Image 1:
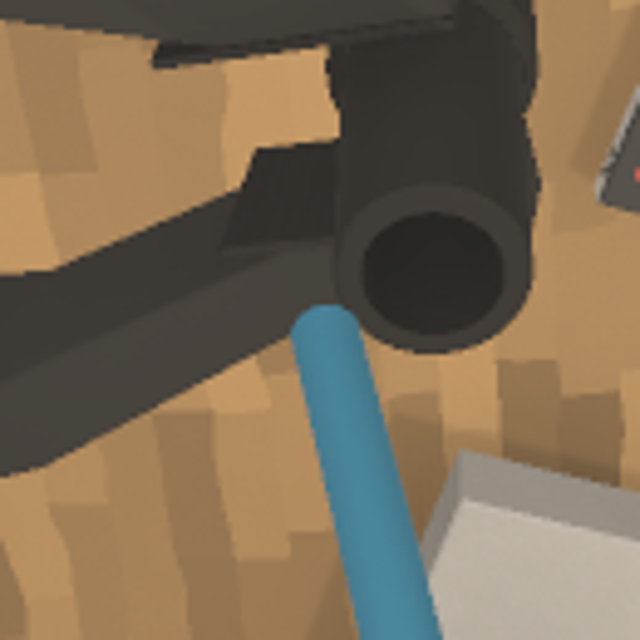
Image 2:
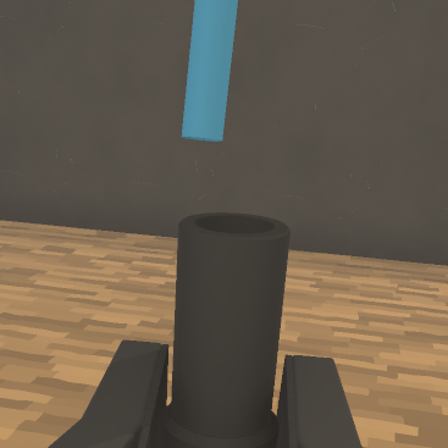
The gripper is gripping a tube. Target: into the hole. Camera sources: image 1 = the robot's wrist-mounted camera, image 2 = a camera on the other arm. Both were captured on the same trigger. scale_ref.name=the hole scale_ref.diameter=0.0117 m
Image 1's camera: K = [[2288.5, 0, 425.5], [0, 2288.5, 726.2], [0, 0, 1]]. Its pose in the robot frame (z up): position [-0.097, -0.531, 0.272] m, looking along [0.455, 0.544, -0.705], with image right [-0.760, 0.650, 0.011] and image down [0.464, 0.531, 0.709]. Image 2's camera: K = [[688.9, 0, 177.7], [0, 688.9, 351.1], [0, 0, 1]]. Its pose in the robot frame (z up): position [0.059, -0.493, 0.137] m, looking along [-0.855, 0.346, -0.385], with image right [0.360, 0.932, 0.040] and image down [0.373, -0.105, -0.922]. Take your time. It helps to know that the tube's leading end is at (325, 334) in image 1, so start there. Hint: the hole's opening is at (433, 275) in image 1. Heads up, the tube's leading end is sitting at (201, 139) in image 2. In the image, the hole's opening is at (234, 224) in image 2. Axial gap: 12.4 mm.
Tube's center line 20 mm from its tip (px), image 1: (367, 501)
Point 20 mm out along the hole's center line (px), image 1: (433, 428)
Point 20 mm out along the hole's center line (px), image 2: (245, 76)
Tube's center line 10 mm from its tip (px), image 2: (210, 56)
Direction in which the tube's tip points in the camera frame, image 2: [-0.10, 0.97, 0.24]
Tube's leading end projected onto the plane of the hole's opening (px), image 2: (197, 233)
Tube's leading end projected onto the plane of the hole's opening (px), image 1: (330, 242)

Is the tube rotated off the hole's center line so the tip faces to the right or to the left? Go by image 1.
Left

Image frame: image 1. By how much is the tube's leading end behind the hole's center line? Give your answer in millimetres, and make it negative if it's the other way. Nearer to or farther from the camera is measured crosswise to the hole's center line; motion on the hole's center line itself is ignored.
-2.8

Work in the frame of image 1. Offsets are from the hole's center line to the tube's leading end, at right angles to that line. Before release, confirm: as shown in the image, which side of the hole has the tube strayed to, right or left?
Left

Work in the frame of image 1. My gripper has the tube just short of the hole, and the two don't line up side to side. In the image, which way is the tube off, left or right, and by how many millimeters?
Left, 8.3 mm

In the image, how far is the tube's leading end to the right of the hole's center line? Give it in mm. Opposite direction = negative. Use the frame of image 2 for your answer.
-5.2

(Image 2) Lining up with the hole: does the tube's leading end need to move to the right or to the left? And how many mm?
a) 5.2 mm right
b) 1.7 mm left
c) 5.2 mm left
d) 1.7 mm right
a
